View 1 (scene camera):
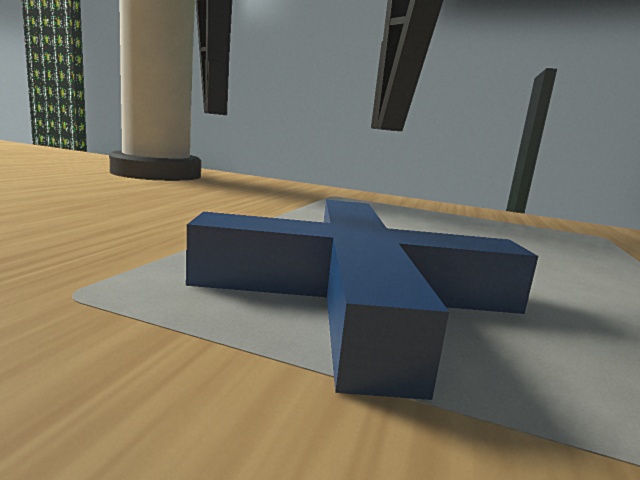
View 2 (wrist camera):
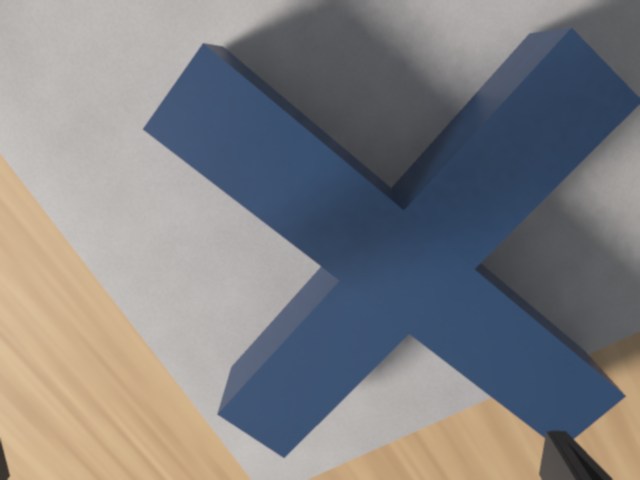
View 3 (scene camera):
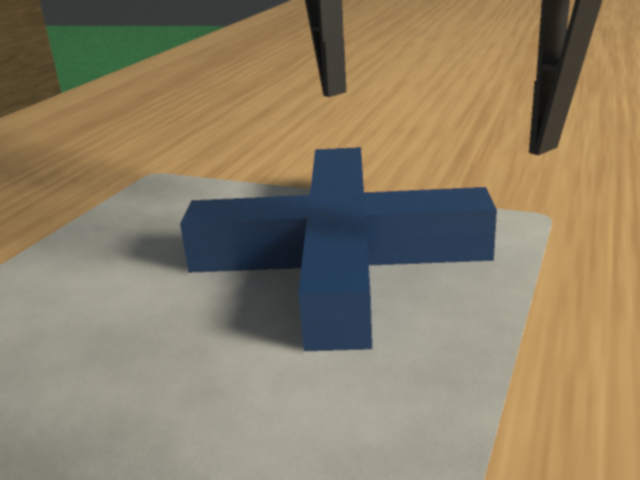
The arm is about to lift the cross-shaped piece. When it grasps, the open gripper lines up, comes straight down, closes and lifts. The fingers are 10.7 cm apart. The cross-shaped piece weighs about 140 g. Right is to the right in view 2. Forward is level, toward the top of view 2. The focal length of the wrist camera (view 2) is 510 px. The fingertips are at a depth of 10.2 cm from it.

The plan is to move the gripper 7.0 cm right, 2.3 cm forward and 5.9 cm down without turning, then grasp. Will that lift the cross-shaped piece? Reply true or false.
false
